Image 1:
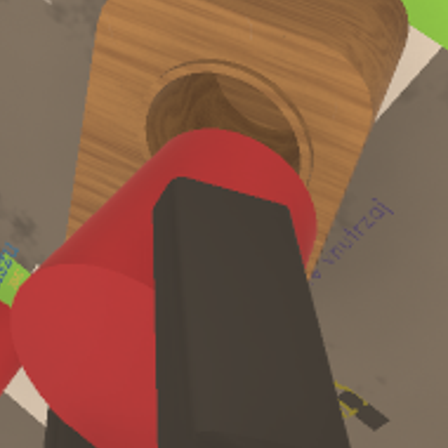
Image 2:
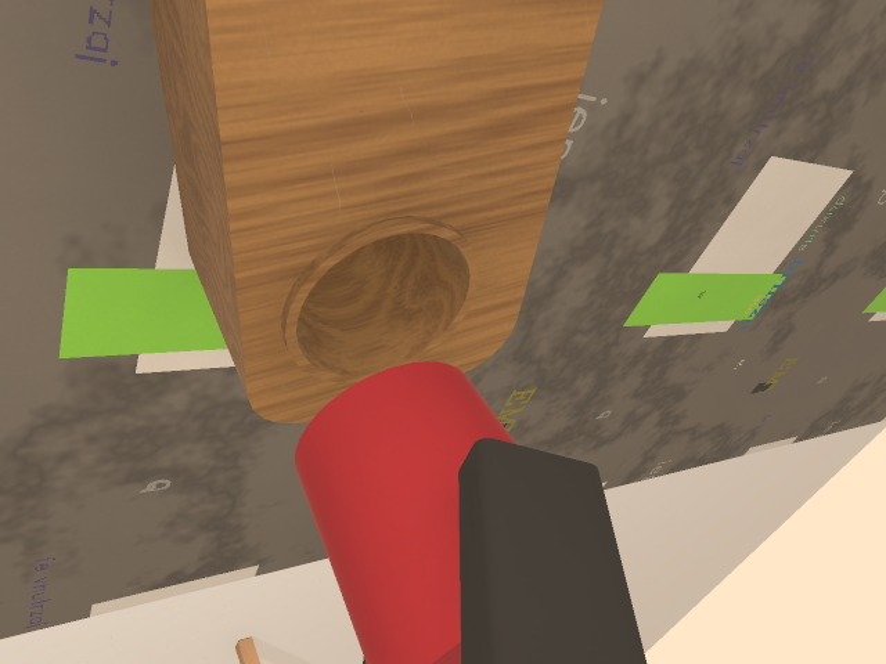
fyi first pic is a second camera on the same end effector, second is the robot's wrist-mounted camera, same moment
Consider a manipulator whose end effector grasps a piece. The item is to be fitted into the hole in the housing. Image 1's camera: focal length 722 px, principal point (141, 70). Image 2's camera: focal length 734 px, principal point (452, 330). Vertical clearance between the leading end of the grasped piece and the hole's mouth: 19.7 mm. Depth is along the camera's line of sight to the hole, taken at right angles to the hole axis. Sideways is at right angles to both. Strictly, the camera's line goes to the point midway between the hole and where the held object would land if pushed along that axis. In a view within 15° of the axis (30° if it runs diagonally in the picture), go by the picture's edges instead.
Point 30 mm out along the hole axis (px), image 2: (473, 449)
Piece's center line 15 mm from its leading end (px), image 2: (431, 512)
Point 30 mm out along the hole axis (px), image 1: (147, 242)
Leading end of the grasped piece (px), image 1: (227, 208)
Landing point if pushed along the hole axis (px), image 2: (338, 339)
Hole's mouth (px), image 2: (387, 309)
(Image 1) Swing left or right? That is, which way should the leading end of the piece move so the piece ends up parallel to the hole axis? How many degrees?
0°
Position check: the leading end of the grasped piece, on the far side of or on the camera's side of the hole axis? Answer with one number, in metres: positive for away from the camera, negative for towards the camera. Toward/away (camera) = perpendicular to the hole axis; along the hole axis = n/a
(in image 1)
-0.0062
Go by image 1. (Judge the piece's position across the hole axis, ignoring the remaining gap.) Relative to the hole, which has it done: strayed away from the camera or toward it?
toward
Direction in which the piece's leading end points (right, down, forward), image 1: [0.45, -0.40, 0.80]
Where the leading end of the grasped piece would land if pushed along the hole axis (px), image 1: (266, 148)
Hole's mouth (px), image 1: (219, 147)
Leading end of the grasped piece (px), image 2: (387, 430)
